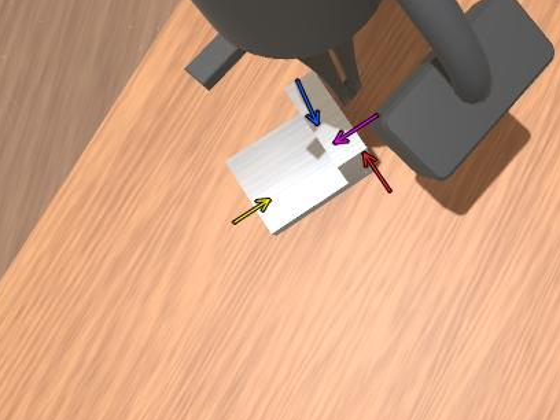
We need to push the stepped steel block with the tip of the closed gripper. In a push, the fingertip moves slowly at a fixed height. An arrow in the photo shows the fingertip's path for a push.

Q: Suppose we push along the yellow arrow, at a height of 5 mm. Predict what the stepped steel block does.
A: It slides along with almost no turn.
